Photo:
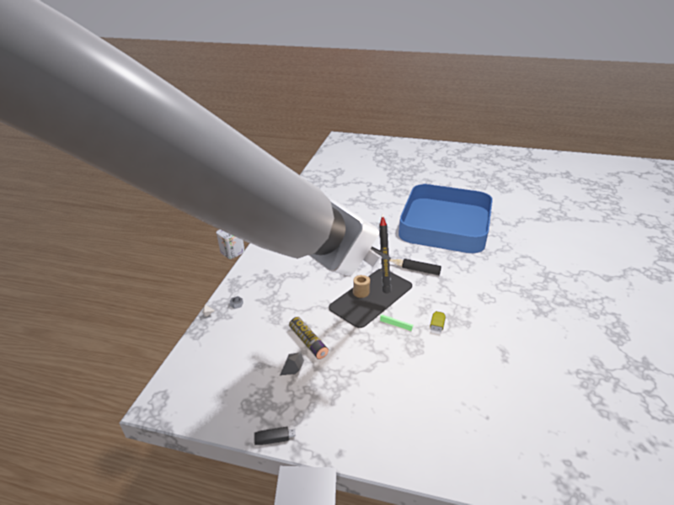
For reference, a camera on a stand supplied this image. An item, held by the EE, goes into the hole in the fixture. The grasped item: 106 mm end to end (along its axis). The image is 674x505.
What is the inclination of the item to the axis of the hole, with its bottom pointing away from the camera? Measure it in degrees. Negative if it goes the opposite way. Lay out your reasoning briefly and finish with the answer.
Bottom at (387, 291)
50 mm back along its center line: (384, 256)
If it were straight, that would be at (389, 261)
The difference has a component of 6.7 px away from the camera
At about 0.46 px/mm, that's 6.7 / 0.46 = 14.6 mm
Its top leans asin(14.6 / 50) = 17° that way, so its bottom points toward the camera
Answer: -17
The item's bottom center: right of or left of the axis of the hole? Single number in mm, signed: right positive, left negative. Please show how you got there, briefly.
Bottom at (387, 291), hole at (361, 279)
Gap along the axis ≈ 2.5 mm
Pushed straight in, it lands at (387, 293)
Its miss has a component of 26.2 px right
Scale that way ≈ 0.74 px/mm
Offset = 26.2 / 0.74 = 35.4 mm
Answer: 35.4
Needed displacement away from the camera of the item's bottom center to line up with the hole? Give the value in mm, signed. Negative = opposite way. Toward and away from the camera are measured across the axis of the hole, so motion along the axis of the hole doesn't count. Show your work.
Bottom at (387, 291), hole at (361, 279)
Gap along the axis ≈ 2.5 mm
Pushed straight in, it lands at (387, 293)
Its miss has a component of 12.3 px toward the camera
Scale that way ≈ 0.47 px/mm
Offset = 12.3 / 0.47 = 26.2 mm
Answer: 26.2
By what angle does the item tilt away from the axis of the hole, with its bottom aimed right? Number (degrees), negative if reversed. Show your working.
Bottom at (387, 291)
50 mm back along its center line: (384, 256)
If it were straight, that would be at (389, 261)
The difference has a component of 4.2 px left
At about 0.79 px/mm, that's 4.2 / 0.79 = 5.3 mm
Its top leans asin(5.3 / 50) = 6° that way, so its bottom points right
Answer: 6
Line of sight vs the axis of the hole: 51°
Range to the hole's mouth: 63.5 cm
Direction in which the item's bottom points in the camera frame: [0.09, 0.95, 0.30]
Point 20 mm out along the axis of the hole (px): (361, 268)
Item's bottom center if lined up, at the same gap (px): (361, 278)
